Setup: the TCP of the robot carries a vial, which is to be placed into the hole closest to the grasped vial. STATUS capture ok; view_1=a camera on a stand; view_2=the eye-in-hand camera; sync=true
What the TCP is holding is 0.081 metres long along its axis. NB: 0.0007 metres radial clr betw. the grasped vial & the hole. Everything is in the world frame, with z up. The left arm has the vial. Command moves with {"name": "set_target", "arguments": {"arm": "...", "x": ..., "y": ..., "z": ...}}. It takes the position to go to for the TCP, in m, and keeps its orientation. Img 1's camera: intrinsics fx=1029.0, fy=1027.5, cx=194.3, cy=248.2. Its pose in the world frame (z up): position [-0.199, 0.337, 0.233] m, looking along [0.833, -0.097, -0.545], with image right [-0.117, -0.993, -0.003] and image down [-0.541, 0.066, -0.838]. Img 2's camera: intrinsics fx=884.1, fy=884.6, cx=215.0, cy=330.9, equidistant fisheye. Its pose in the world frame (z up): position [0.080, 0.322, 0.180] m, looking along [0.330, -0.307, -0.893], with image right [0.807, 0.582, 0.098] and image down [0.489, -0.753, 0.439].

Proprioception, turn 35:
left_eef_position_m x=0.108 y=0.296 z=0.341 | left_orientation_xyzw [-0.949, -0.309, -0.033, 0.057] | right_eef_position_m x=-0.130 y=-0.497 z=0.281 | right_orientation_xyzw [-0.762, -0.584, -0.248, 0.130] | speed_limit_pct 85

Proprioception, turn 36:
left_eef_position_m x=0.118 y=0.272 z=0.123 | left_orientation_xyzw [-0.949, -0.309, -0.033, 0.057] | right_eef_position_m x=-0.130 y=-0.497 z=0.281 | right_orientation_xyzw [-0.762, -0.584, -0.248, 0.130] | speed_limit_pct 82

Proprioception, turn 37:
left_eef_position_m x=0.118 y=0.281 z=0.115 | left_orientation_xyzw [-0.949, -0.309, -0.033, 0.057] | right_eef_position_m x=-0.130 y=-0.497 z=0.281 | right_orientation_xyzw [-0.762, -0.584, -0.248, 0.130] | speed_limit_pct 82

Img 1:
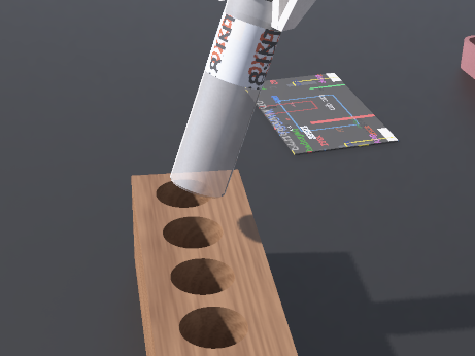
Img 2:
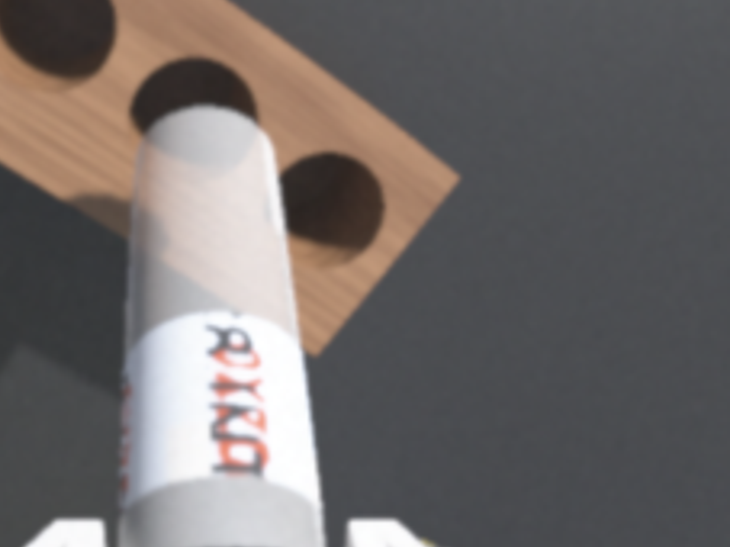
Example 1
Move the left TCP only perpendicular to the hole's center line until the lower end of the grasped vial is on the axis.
{"name": "set_target", "arguments": {"arm": "left", "x": 0.117, "y": 0.283, "z": 0.115}}
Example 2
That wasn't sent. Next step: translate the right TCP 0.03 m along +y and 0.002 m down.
{"name": "set_target", "arguments": {"arm": "right", "x": -0.130, "y": -0.467, "z": 0.279}}
